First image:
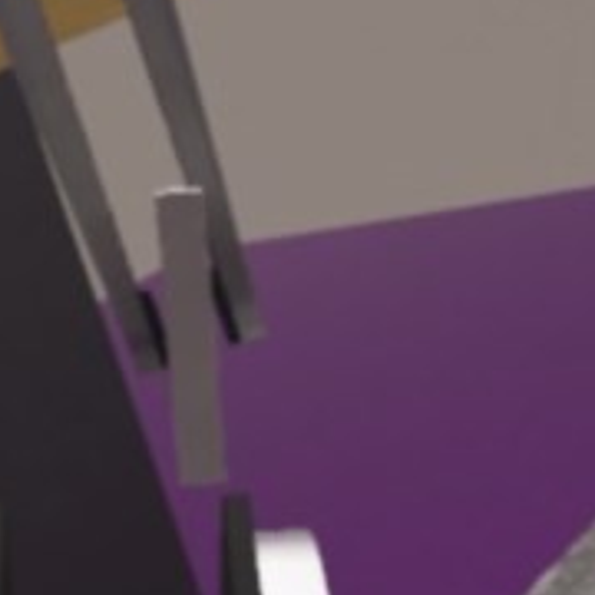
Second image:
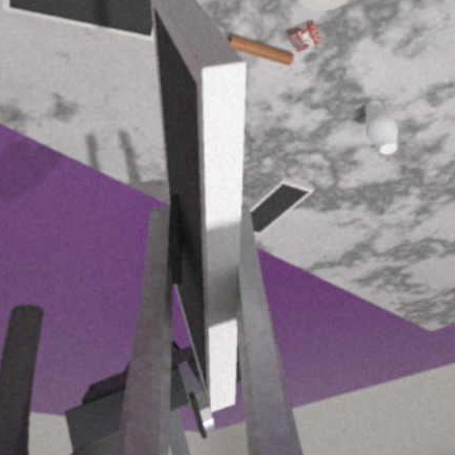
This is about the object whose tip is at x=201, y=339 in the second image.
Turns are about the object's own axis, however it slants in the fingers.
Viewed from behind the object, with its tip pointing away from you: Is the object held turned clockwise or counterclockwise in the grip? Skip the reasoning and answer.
Counterclockwise
